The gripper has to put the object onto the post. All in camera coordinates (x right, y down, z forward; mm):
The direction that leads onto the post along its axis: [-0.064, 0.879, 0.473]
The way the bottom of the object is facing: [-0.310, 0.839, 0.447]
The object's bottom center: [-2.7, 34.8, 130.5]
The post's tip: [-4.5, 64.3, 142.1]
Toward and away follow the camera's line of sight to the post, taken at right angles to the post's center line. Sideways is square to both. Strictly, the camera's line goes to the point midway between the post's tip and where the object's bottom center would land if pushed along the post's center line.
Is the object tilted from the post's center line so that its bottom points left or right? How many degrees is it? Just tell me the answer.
Left, 14 degrees
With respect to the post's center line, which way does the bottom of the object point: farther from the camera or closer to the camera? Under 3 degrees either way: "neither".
neither
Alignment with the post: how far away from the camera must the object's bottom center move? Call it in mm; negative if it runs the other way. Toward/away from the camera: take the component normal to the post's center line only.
-4
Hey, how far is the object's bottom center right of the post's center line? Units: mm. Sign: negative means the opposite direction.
0
